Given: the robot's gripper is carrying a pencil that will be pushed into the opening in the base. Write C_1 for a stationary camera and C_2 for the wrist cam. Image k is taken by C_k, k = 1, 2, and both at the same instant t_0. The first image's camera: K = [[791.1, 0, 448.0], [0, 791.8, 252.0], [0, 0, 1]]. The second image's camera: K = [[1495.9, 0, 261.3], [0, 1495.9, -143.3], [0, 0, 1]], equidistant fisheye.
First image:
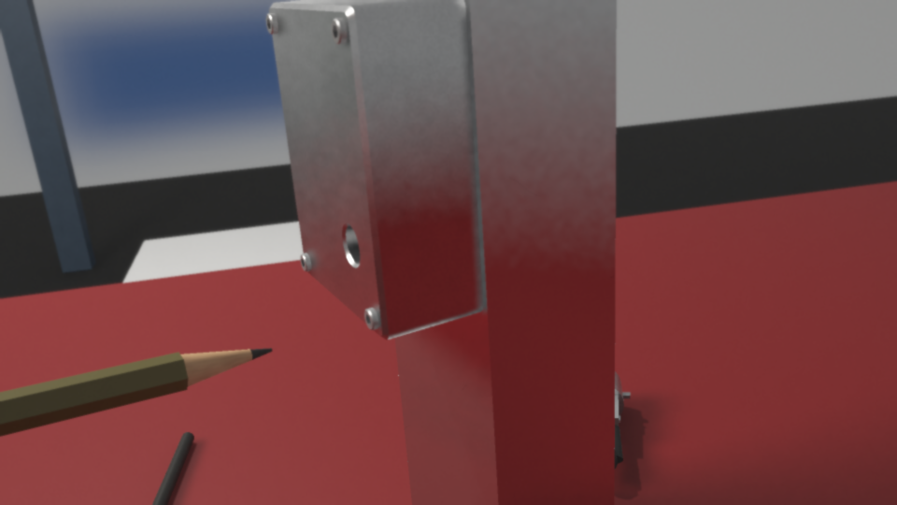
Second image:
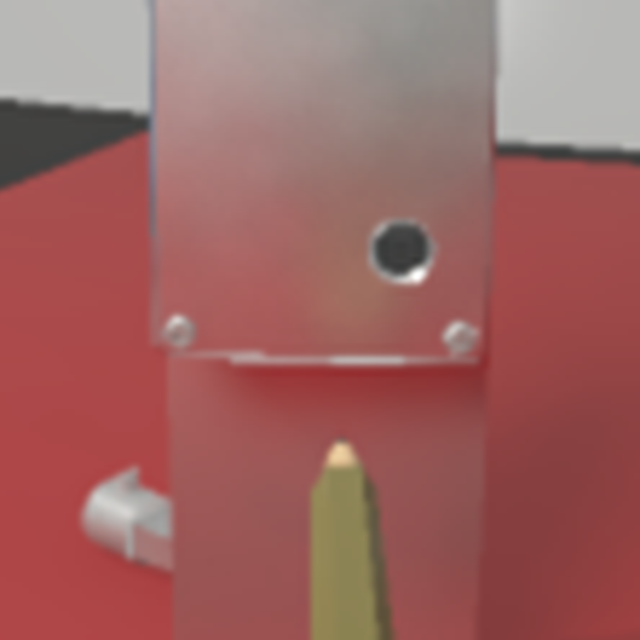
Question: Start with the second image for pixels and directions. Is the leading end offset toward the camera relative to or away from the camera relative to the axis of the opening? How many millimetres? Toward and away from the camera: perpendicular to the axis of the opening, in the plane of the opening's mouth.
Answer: away, 28.1 mm
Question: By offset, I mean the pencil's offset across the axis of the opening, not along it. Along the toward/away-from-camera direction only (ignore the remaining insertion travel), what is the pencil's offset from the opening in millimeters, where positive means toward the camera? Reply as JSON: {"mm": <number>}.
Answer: {"mm": -28.1}
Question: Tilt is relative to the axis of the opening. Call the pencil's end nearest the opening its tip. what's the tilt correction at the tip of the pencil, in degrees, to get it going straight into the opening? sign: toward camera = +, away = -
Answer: +5°
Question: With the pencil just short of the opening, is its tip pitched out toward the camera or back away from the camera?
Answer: Back away from the camera
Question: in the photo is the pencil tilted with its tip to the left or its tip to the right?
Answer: left
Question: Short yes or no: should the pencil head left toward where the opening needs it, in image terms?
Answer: No
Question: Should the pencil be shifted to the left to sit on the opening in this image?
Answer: No
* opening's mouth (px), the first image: (350, 245)
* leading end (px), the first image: (271, 349)
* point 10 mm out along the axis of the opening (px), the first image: (315, 254)
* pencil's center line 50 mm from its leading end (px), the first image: (73, 396)
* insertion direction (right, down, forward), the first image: [0.87, -0.22, 0.43]
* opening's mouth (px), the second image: (401, 250)
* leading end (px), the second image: (341, 439)
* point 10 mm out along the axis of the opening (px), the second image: (401, 267)
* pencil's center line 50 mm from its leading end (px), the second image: (348, 555)
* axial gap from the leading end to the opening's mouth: 22.8 mm
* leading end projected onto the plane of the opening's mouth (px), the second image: (346, 390)
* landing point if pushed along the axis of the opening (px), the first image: (349, 327)
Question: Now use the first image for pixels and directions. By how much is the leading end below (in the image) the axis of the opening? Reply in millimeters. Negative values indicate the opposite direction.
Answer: 21.7
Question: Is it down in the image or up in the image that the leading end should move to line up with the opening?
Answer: up
